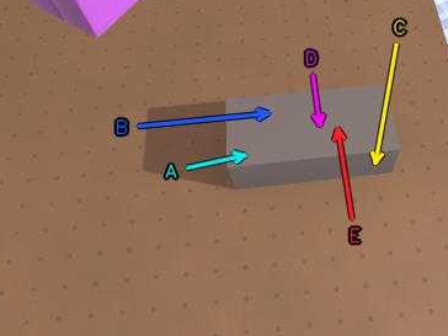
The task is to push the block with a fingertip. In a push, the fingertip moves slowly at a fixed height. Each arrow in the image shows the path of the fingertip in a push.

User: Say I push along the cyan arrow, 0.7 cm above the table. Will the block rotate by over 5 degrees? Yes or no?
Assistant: No
